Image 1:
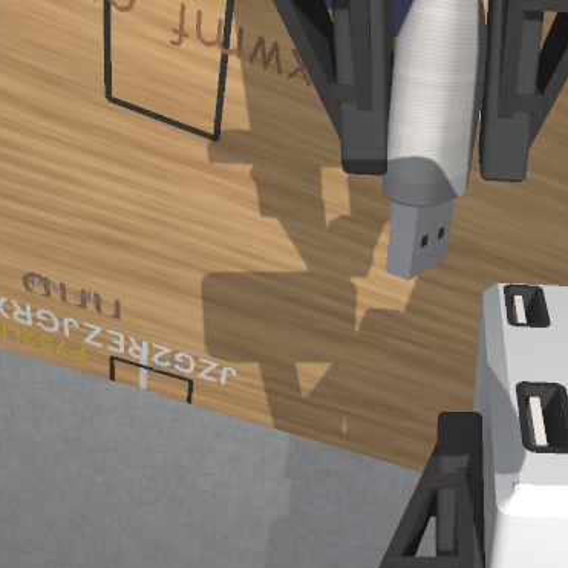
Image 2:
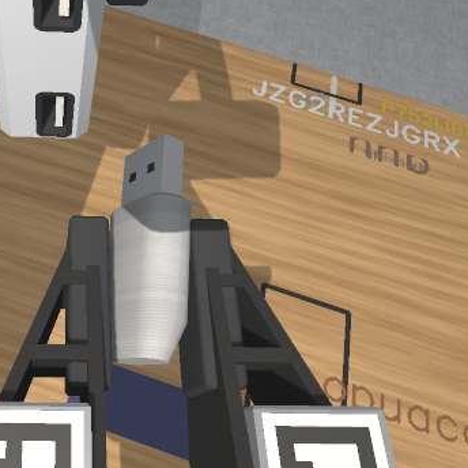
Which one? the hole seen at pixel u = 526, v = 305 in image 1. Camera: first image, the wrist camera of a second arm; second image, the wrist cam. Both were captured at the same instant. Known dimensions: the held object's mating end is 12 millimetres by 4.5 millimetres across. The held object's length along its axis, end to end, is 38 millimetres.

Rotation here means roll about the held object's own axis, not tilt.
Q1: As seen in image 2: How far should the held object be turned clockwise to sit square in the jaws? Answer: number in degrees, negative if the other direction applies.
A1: -28
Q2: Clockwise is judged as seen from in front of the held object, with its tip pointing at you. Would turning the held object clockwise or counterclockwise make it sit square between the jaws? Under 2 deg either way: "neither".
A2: clockwise
